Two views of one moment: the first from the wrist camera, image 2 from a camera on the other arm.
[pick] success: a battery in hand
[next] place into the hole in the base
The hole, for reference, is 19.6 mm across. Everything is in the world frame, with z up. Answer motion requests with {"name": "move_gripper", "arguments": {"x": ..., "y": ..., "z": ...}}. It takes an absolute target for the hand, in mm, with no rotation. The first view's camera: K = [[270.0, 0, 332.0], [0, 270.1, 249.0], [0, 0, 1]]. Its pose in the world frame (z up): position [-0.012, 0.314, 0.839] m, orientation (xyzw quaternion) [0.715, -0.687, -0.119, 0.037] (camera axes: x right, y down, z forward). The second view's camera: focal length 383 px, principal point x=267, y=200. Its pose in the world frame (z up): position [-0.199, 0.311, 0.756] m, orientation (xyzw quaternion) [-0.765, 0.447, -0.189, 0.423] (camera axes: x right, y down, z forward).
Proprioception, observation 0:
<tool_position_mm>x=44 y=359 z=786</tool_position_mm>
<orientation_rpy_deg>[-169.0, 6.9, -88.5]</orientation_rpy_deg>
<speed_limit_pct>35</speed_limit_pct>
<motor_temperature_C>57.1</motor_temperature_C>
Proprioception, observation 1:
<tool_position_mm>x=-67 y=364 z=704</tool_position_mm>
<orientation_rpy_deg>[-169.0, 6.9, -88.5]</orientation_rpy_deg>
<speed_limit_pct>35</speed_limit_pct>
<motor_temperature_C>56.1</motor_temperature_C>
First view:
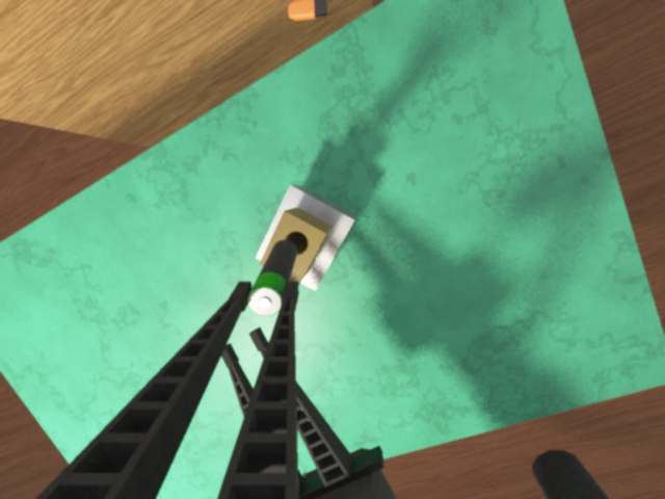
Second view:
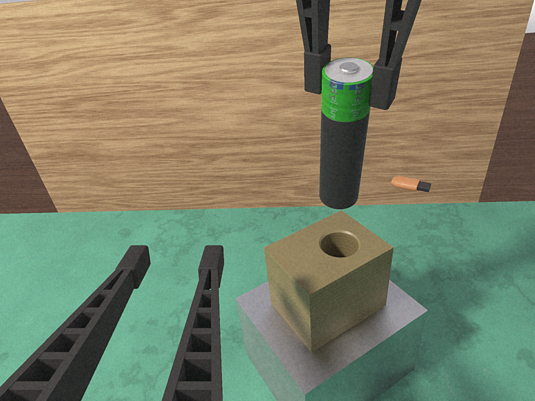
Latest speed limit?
35%
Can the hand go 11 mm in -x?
{"name": "move_gripper", "arguments": {"x": -78, "y": 364, "z": 704}}
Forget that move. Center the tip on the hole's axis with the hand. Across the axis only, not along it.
{"name": "move_gripper", "arguments": {"x": -67, "y": 363, "z": 704}}
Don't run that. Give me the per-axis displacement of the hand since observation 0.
x=-111 y=5 z=-82
